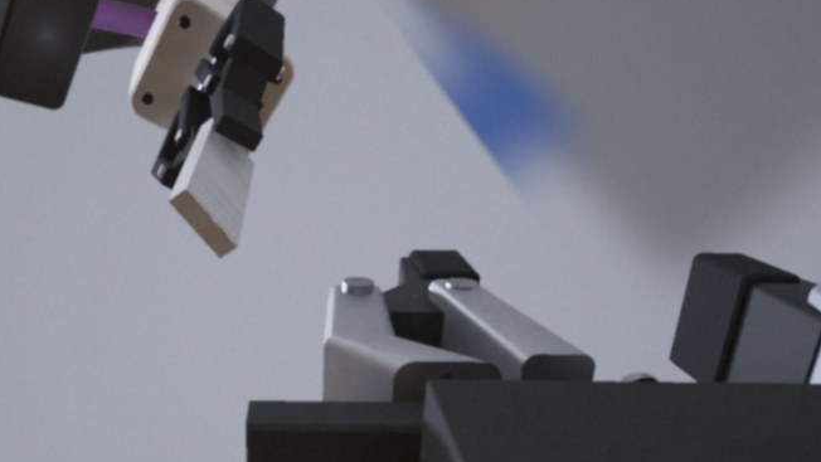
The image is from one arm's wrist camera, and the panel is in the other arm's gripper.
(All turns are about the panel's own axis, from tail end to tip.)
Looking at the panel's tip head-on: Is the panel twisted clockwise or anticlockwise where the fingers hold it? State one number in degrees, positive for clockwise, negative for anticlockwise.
22
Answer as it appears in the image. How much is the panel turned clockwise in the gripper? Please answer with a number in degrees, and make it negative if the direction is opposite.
22
